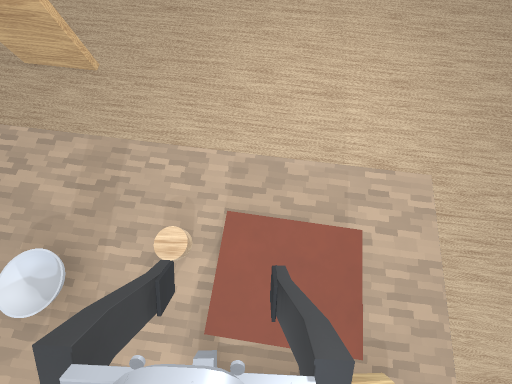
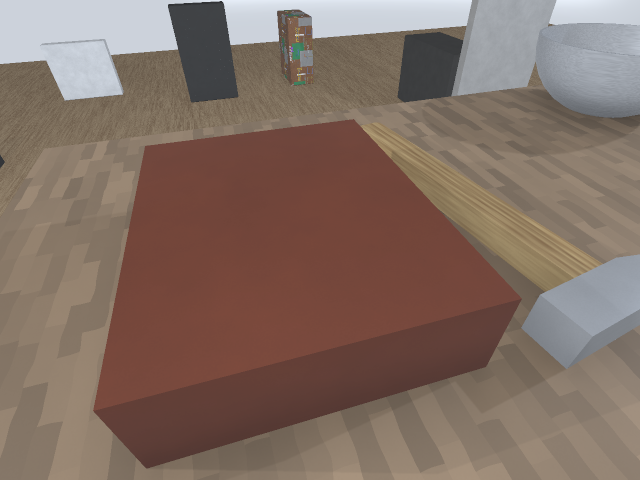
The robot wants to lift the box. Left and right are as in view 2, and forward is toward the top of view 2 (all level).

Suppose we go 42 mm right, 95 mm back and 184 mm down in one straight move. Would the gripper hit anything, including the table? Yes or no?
No
